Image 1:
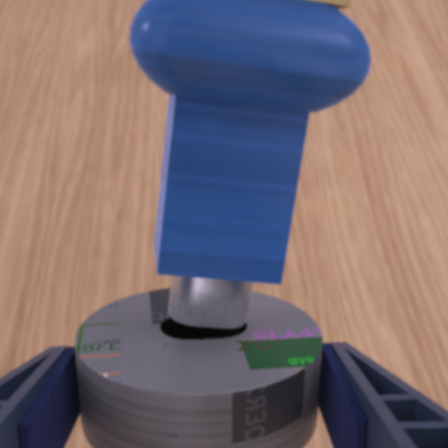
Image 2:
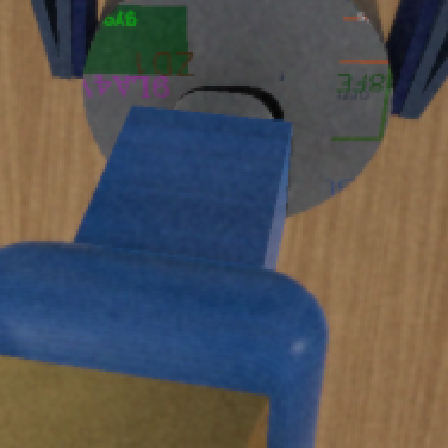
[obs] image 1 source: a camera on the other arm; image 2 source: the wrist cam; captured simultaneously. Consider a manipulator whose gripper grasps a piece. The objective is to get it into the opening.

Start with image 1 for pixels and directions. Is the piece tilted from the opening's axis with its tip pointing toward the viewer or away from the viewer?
Toward

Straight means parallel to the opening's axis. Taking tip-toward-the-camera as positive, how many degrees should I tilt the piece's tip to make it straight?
-3.1 degrees

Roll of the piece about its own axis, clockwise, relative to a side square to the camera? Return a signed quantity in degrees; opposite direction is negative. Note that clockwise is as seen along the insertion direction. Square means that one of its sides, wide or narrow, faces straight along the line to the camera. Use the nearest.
-8.9

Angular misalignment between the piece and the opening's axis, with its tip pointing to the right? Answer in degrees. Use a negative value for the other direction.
-7.1

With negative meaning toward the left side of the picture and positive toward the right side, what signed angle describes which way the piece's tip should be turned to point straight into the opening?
+7.1°

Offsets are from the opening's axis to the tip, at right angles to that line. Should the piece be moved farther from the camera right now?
Yes

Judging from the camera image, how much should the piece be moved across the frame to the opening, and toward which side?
0.7 mm toward the left
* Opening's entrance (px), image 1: (203, 325)
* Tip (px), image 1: (207, 317)
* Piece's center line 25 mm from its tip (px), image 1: (225, 177)
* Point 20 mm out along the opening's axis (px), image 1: (203, 218)
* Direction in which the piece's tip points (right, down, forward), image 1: [-0.13, 0.94, 0.31]
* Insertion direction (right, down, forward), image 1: [-0.01, 0.93, 0.37]
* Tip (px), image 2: (224, 119)
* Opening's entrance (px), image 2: (228, 119)
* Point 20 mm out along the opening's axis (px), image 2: (221, 208)
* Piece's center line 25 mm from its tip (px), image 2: (187, 241)
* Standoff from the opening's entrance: 2.3 mm
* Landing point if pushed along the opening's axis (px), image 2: (224, 110)
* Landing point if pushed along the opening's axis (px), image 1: (207, 329)

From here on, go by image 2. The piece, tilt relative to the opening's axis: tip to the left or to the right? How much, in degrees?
7.2° right

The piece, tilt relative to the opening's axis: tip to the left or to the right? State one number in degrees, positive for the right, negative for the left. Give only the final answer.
7.2
